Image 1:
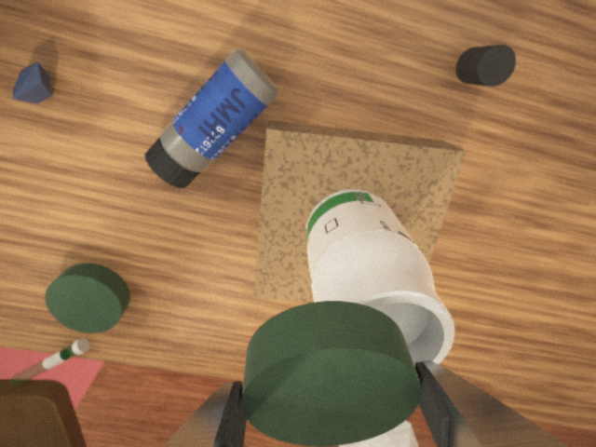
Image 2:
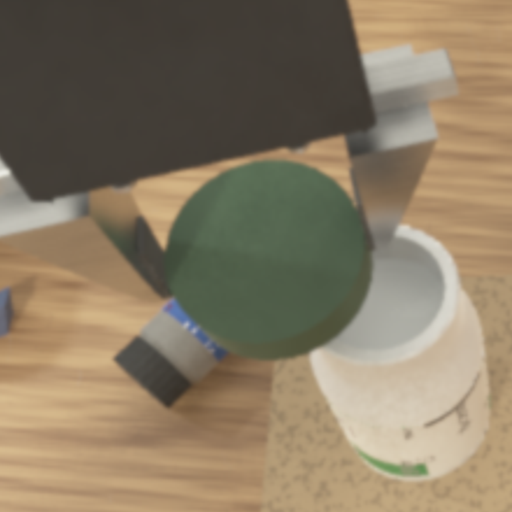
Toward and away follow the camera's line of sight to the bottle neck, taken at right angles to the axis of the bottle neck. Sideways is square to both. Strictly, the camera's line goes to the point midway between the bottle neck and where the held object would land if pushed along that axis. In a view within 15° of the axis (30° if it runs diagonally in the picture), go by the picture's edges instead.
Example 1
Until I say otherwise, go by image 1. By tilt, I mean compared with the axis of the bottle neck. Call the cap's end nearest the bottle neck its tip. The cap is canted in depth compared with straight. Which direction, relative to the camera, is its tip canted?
Toward the camera
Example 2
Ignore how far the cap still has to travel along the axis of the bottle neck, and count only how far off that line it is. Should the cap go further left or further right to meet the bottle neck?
right
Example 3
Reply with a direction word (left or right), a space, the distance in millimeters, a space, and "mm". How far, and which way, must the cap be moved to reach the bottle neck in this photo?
right 22 mm
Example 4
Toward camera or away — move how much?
11 mm away from the camera.
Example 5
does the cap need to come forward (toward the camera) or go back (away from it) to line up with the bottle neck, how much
back, 11 mm
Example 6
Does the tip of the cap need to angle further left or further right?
Further left
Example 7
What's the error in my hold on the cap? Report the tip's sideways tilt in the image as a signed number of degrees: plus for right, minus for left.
2°
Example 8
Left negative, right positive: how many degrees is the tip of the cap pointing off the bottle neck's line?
2°
